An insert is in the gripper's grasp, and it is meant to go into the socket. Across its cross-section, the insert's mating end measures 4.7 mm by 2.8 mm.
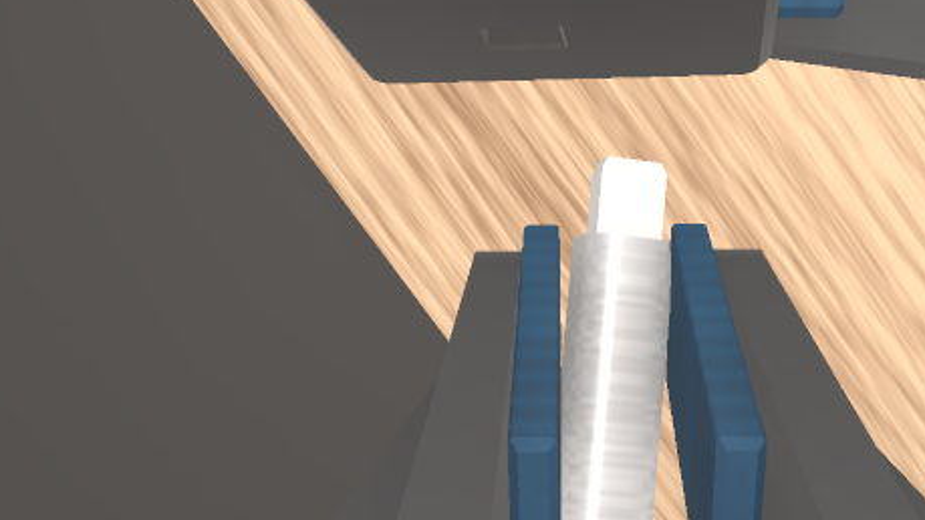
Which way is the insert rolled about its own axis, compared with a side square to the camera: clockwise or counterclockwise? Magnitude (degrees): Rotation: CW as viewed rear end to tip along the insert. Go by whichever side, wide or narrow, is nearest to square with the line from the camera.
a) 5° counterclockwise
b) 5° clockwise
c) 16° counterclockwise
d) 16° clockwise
d
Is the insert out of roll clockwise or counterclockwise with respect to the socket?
clockwise
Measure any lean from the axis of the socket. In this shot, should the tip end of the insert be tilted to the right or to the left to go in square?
It should be tilted to the left.
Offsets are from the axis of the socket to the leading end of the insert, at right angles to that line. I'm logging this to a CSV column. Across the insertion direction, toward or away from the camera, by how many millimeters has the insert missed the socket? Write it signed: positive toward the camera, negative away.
-6
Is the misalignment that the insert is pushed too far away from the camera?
Yes
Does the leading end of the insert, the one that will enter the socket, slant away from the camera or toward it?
toward
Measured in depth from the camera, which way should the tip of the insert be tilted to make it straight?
Away from the camera
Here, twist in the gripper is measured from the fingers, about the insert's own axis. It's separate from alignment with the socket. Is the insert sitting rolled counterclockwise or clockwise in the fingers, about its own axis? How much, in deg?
14° clockwise
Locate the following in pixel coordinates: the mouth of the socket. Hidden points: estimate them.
(521, 39)
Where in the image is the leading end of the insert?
(630, 162)
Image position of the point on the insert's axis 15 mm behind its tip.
(612, 372)
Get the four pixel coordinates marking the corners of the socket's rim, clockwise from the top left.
(477, 30), (558, 28), (564, 47), (487, 49)
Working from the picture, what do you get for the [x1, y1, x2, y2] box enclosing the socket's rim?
[477, 28, 564, 49]
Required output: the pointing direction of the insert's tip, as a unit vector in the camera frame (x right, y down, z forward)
[0.09, -0.99, 0.11]
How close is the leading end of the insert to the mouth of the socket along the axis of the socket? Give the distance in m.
0.007 m
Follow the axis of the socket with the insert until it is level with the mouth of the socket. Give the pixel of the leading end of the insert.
(630, 69)
